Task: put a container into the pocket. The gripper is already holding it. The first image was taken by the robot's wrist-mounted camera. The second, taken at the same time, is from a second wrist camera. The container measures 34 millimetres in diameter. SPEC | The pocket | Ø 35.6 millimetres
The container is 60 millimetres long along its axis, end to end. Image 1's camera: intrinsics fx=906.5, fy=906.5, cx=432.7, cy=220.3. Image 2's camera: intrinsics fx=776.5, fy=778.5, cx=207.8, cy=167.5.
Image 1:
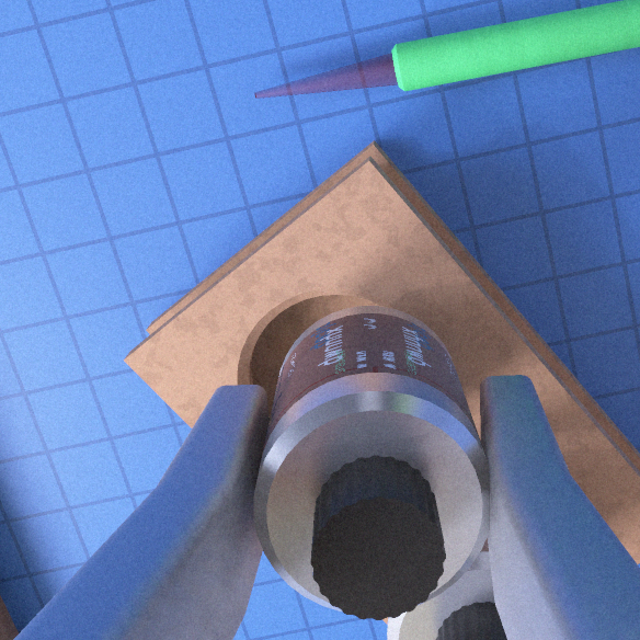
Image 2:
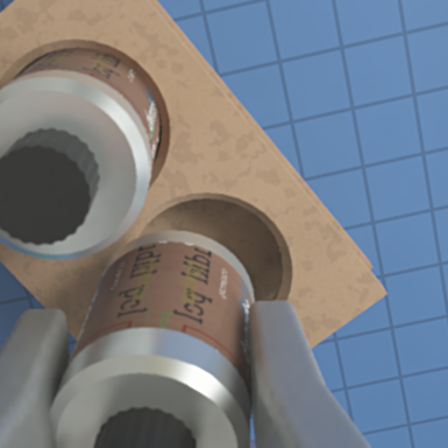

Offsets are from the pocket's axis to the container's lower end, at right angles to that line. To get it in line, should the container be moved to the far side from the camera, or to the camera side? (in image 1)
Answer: To the far side from the camera, 3 mm.
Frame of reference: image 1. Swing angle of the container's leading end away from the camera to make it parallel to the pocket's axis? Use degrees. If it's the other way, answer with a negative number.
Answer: -6.6
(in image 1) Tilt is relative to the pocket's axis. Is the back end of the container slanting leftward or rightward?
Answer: It slants rightward.
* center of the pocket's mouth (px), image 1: (337, 382)
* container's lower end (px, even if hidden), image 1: (368, 389)
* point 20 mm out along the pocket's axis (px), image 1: (327, 433)
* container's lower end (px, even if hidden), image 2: (177, 295)
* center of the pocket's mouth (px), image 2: (206, 275)
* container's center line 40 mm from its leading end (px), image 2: (153, 416)
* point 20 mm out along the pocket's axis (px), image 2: (207, 315)
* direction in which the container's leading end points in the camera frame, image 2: [0.07, -0.37, 0.92]
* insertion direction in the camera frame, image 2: [-0.01, -0.28, 0.96]
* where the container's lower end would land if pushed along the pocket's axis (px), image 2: (178, 282)
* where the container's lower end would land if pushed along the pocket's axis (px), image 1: (369, 373)
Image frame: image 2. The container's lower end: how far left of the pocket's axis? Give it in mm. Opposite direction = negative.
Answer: 6
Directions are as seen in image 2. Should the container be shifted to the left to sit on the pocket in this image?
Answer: No
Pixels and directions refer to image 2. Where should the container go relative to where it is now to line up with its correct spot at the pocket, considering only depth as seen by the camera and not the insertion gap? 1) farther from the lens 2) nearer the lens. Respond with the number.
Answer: 2
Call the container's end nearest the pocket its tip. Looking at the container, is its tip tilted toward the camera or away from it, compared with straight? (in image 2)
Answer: toward
